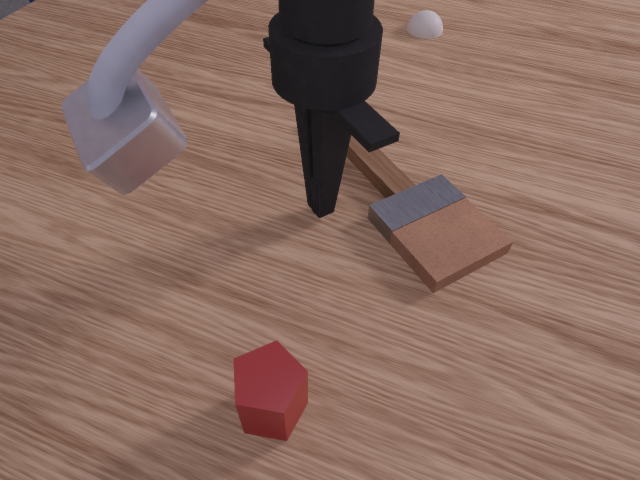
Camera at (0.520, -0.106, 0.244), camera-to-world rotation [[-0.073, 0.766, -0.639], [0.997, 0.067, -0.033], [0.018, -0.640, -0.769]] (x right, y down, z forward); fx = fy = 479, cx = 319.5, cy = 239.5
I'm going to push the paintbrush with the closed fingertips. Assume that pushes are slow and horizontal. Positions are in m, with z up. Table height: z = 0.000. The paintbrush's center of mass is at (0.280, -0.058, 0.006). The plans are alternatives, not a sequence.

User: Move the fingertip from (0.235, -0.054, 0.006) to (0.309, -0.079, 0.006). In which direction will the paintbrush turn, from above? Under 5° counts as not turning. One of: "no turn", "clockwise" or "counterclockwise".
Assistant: counterclockwise

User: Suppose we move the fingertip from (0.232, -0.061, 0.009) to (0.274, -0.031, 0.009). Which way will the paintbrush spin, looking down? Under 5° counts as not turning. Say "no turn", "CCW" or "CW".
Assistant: CW

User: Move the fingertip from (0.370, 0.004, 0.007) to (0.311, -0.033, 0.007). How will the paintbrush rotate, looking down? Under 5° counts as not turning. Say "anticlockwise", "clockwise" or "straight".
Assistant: straight

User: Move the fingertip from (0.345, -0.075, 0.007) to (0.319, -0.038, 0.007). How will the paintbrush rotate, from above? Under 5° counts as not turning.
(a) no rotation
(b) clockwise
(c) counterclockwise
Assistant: c

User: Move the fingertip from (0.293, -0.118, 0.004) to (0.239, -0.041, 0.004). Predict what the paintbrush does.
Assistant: It slides, and turns clockwise by about 35° (seen from above).

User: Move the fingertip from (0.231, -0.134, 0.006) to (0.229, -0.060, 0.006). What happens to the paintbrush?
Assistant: It slides, and turns clockwise by about 25° (seen from above).

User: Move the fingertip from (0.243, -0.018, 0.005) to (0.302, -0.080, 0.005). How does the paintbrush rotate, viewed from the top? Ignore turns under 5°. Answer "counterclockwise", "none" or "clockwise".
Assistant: clockwise

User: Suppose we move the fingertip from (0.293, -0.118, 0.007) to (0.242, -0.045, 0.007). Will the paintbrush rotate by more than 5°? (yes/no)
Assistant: yes

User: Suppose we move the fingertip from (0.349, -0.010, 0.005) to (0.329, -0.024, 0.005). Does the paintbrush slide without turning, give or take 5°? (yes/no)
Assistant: yes

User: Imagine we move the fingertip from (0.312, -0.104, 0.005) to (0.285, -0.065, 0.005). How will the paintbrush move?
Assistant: It slides along with almost no turn.

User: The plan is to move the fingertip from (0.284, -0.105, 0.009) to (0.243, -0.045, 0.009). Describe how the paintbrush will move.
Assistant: It slides, and turns clockwise by about 30° (seen from above).
